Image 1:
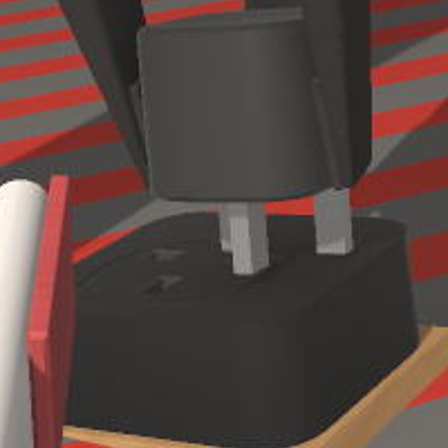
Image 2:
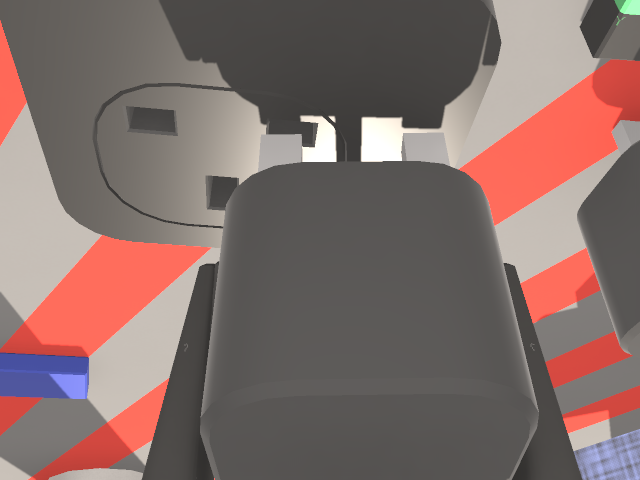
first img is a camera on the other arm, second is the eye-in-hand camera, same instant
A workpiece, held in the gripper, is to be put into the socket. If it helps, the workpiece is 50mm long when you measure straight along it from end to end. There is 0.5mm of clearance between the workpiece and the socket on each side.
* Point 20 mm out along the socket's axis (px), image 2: (209, 266)
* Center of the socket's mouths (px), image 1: (179, 272)
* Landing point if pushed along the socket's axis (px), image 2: (350, 171)
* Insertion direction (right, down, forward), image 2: [0.01, -0.81, 0.58]
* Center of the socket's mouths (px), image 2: (222, 166)
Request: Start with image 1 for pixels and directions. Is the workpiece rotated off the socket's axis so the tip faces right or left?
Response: Left
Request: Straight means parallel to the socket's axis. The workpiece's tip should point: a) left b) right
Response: b
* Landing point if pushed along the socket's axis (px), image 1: (269, 275)
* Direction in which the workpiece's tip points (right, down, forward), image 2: [-0.01, -0.74, 0.67]
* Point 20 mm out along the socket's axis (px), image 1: (163, 182)
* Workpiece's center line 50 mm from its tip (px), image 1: (248, 16)
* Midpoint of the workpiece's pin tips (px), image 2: (350, 184)
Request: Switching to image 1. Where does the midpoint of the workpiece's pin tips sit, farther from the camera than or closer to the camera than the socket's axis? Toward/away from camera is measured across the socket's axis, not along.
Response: Closer
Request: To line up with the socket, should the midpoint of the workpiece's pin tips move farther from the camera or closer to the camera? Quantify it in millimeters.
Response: Farther, 11 mm
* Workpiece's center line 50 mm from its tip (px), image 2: (365, 478)
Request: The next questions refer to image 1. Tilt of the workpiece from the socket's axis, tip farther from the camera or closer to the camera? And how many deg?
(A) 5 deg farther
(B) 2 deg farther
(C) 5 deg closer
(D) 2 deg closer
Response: C
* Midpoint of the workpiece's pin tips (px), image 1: (267, 262)
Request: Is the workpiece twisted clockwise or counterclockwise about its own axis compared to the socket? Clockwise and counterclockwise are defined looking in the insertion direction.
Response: Counterclockwise
